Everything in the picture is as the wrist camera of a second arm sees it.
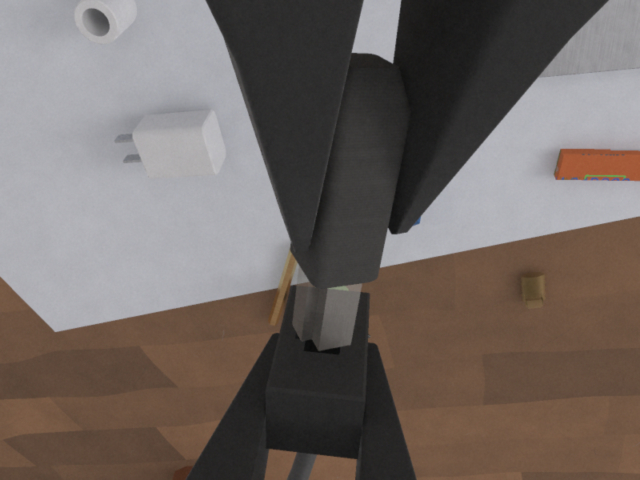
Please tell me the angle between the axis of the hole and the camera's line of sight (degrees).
48 deg
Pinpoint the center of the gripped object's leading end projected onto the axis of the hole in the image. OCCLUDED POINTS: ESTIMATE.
(325,310)
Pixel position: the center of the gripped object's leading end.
(322,329)
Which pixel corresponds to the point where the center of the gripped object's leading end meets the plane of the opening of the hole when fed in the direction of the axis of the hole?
(321,351)
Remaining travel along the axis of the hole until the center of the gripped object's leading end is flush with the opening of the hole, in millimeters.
5.9 mm
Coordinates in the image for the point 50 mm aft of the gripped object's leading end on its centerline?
(362,68)
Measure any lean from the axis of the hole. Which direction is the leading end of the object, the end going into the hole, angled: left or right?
left
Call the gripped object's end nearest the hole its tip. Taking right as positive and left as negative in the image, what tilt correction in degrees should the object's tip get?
4°
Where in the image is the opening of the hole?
(324,332)
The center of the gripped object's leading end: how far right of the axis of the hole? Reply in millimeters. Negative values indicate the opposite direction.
-0.3
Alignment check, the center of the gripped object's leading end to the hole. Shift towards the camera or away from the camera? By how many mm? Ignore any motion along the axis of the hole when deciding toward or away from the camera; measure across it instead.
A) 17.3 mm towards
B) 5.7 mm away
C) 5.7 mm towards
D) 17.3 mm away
B
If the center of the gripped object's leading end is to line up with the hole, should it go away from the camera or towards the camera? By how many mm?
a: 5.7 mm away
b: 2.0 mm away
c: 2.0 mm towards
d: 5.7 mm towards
a
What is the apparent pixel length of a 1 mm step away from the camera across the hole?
3.3
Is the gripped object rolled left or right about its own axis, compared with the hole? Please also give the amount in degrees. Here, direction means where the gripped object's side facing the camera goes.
right, 28 deg
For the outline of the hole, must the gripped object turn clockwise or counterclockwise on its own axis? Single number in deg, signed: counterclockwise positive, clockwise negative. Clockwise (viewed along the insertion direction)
-28
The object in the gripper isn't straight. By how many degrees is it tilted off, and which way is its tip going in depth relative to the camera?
2°, tip toward the camera
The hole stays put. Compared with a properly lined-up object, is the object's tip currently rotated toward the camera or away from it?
The tip is rotated 2° toward the camera.
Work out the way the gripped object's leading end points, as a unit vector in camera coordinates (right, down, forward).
[-0.11, 0.86, 0.51]
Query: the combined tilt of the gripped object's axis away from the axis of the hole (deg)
4 deg
